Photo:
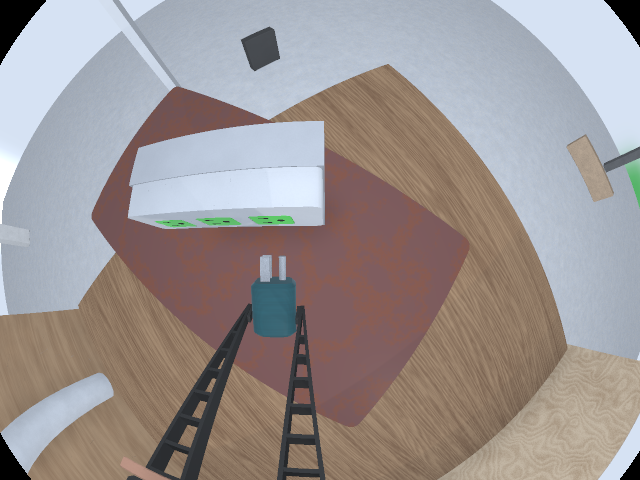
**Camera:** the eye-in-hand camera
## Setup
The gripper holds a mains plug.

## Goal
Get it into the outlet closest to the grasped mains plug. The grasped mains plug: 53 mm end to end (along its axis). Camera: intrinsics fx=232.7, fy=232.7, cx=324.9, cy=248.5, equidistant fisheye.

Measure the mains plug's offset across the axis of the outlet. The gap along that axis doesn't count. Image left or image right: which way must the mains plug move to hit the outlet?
Image left

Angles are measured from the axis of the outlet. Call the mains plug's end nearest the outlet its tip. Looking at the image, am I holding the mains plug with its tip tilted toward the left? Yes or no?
Yes

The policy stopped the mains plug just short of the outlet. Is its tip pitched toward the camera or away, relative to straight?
Its tip is pitched toward the camera.

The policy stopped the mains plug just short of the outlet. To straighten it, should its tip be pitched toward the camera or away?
Its tip should be pitched away from the camera.

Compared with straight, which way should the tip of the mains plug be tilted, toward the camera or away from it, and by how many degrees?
Away from the camera, 9°
